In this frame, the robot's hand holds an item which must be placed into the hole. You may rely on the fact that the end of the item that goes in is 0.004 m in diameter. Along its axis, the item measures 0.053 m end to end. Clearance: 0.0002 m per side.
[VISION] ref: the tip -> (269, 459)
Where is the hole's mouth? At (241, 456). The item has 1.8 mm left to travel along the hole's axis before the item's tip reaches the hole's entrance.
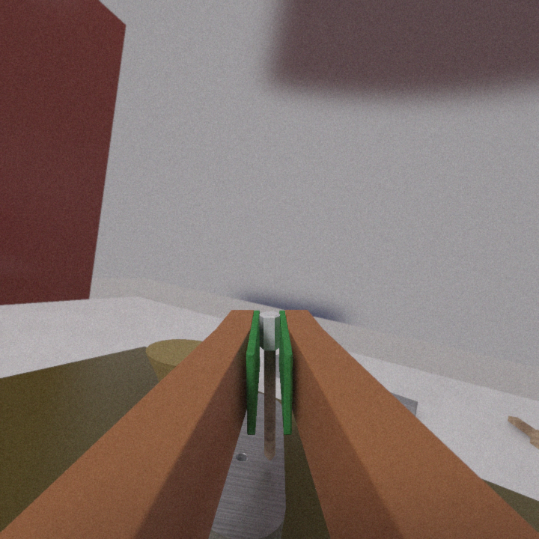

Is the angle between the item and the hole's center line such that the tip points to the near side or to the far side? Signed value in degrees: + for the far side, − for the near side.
6
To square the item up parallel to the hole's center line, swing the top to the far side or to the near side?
Far side
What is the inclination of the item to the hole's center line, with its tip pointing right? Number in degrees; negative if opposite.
9
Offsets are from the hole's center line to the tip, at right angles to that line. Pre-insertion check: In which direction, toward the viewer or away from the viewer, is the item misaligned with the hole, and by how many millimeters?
Toward the viewer, 1 mm
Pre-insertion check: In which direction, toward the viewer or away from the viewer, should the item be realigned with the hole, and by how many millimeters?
Away from the viewer, 1 mm
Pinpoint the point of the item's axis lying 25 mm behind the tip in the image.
(269, 393)
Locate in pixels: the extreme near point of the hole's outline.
(240, 460)
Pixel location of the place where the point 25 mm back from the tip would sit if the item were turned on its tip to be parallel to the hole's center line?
(280, 391)
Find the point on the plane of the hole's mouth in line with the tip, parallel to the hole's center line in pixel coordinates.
(269, 464)
